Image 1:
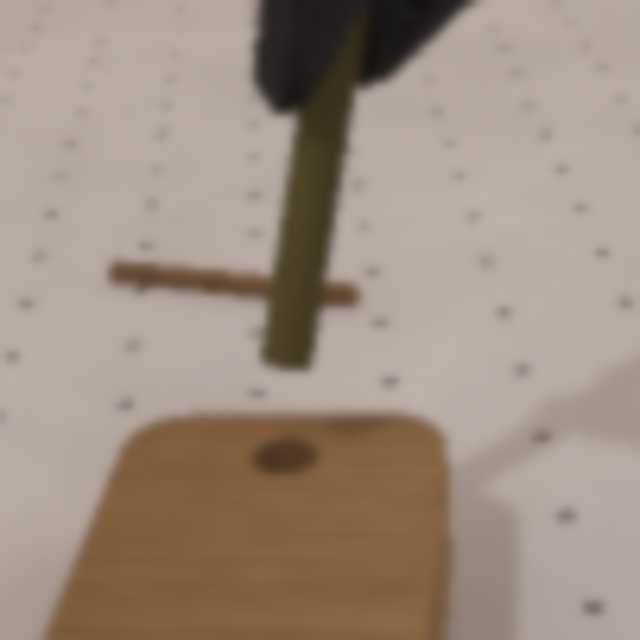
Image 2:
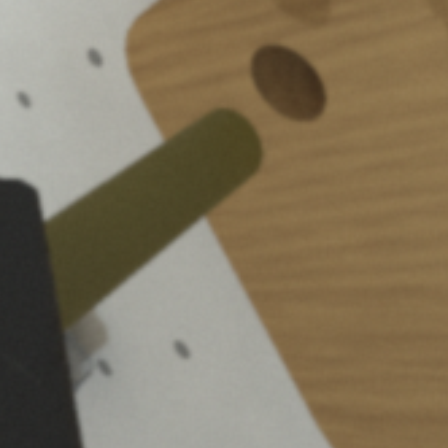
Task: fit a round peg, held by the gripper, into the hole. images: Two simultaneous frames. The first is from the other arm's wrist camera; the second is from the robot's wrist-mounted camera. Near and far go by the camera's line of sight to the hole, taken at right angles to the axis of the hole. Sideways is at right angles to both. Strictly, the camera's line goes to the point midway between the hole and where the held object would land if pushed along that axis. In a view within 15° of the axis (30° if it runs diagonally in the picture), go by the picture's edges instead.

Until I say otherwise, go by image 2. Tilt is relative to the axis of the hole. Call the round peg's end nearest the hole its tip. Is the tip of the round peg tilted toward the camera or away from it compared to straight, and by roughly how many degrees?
Away from the camera, 15.8°
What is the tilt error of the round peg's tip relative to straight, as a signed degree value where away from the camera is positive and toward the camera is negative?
+15.8°
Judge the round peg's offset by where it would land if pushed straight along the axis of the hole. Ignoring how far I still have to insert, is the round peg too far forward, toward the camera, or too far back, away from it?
It's too far forward.
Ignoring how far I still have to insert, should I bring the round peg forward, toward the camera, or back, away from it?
I should bring it back.
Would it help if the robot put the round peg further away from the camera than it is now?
Yes
